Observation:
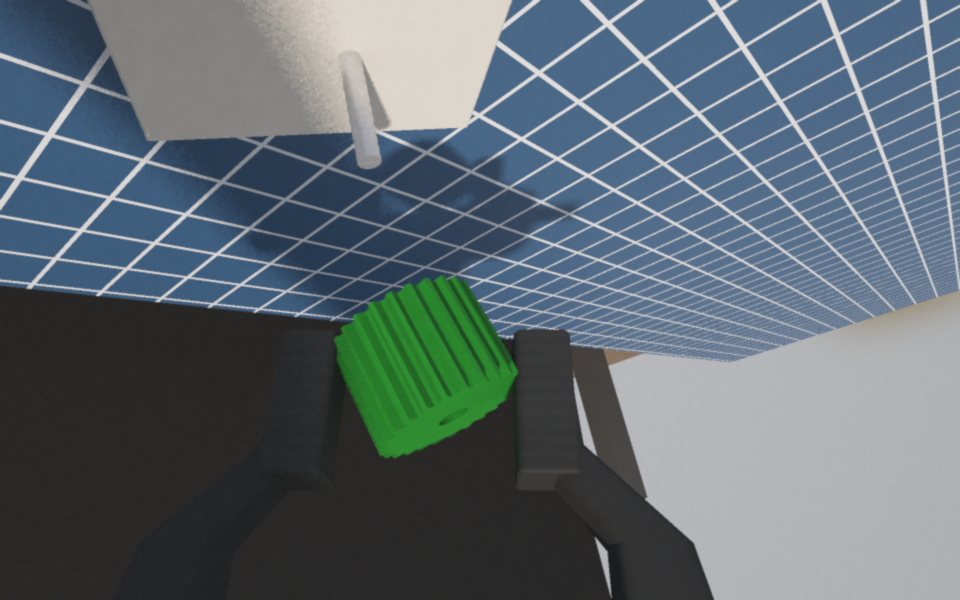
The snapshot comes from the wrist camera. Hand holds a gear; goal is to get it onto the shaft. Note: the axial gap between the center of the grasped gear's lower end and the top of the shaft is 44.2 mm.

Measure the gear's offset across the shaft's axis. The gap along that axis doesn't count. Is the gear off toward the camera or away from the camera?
toward the camera
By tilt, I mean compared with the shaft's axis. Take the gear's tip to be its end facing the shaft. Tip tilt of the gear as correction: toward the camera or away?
As correction, the tip should be tilted 6° toward the camera.
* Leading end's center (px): (403, 322)
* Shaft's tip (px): (369, 162)
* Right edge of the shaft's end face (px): (381, 160)
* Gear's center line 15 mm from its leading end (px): (436, 385)
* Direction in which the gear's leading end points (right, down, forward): [-0.48, -0.80, 0.36]
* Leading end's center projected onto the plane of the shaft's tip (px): (367, 136)
